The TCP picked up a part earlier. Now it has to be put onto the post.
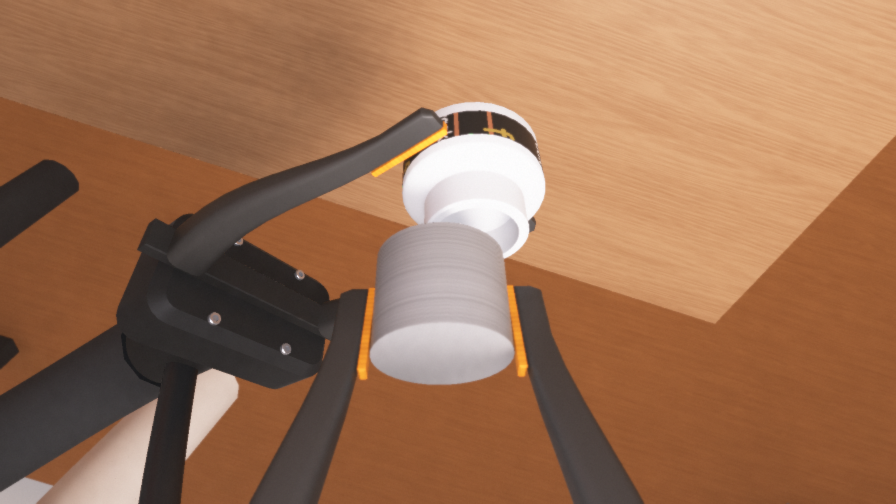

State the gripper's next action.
Shift the part 11.0 mm right and 2.0 mm closer to the camera. Then push it straight on.
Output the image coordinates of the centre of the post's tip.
[476, 236]
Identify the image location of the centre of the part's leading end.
[440, 261]
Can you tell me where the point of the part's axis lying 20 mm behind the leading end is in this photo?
[441, 322]
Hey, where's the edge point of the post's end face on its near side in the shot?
[476, 202]
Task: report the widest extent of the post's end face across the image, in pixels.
100
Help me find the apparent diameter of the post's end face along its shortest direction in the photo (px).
62
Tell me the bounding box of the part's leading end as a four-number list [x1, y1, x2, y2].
[377, 221, 503, 294]
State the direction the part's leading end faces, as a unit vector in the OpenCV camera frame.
[-0.02, -0.80, 0.60]
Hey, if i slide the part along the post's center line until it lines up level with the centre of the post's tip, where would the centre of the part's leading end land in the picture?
[440, 242]
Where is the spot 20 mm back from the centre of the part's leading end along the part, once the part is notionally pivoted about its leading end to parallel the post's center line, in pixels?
[441, 322]
